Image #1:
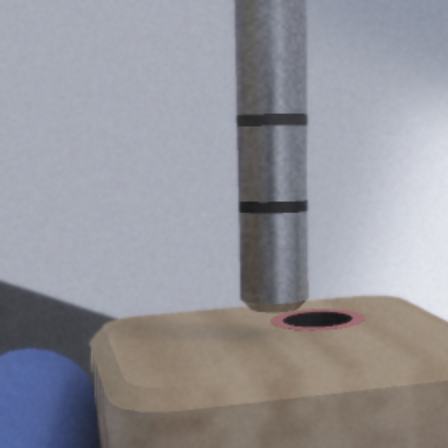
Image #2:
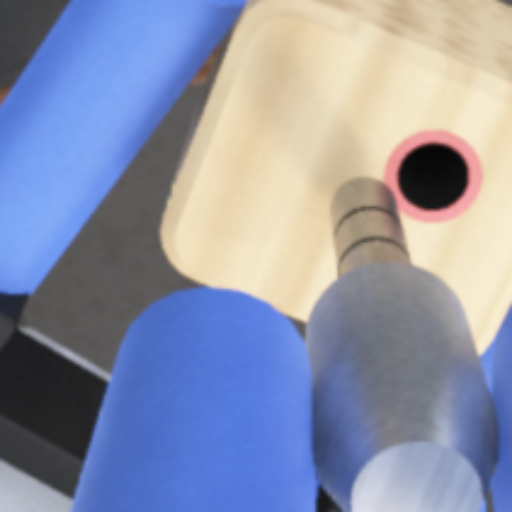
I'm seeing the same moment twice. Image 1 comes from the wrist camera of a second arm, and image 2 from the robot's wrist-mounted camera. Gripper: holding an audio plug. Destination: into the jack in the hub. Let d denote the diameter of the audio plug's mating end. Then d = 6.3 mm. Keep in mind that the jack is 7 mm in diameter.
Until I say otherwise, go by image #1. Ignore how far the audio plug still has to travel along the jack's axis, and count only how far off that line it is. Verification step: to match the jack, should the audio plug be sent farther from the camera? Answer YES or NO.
YES
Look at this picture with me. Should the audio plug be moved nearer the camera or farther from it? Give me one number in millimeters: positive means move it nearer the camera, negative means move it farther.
-6 mm
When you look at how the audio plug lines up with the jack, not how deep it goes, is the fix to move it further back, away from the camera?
Yes
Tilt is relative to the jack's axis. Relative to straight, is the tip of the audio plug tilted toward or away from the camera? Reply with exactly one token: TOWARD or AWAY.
TOWARD
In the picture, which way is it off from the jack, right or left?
left
